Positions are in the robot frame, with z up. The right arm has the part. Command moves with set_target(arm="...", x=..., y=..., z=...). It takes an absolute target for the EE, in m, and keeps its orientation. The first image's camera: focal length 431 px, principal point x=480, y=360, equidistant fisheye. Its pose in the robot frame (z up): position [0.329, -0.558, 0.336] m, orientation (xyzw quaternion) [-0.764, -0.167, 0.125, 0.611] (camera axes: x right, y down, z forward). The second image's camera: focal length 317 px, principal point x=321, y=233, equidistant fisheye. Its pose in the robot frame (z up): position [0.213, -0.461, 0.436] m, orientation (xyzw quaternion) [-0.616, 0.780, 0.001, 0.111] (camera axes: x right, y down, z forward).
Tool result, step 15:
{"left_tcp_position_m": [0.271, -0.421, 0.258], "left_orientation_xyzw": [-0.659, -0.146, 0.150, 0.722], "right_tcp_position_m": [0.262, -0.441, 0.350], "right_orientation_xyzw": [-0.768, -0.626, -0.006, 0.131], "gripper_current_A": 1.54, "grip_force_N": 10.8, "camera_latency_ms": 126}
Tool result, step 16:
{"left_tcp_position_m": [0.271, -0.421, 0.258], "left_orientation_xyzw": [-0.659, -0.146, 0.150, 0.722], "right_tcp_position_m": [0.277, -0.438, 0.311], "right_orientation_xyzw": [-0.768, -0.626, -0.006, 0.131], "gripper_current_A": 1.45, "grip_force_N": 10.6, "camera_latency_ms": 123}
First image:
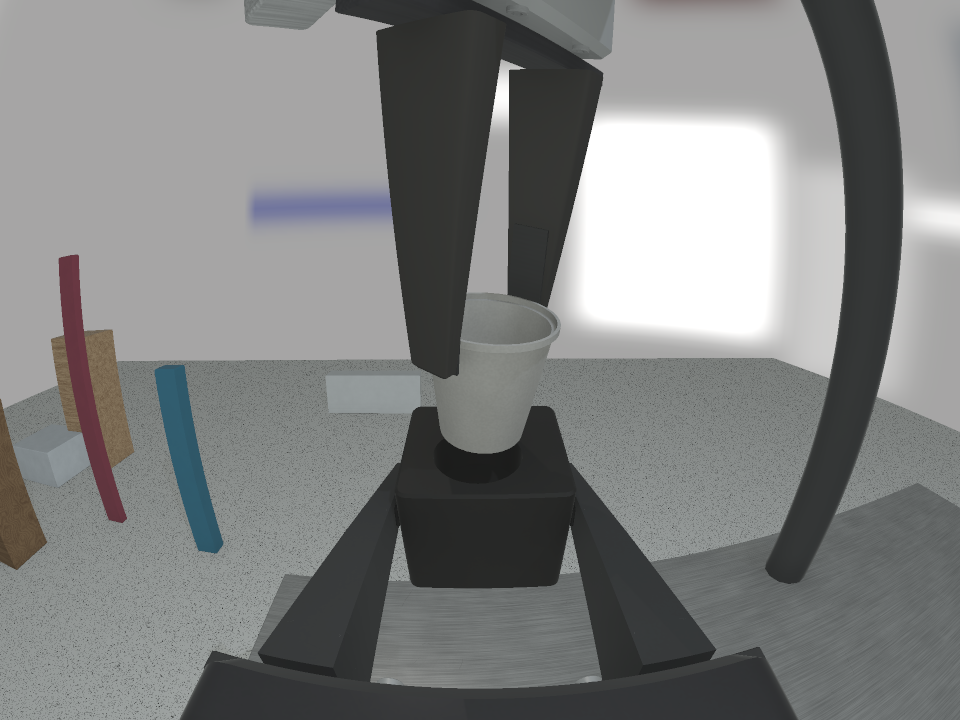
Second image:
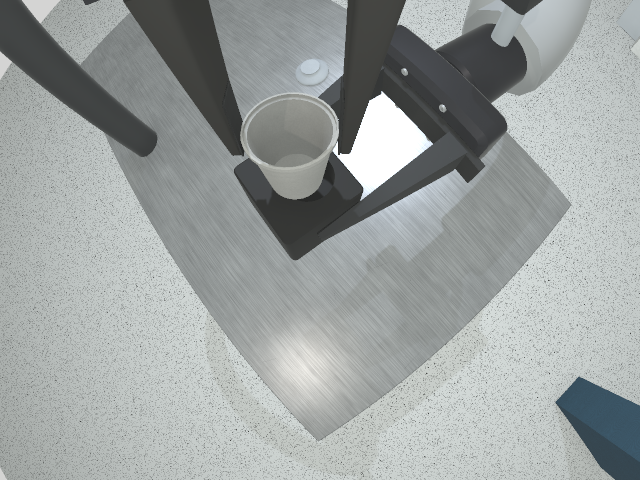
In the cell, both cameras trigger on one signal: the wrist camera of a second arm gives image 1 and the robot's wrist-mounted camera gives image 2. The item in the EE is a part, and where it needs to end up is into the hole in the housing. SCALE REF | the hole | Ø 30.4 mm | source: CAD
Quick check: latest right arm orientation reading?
[-0.768, -0.626, -0.006, 0.131]
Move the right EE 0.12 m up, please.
set_target(arm="right", x=0.277, y=-0.438, z=0.431)
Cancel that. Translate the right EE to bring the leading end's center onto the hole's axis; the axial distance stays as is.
set_target(arm="right", x=0.278, y=-0.444, z=0.310)
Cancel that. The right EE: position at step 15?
[0.262, -0.441, 0.350]
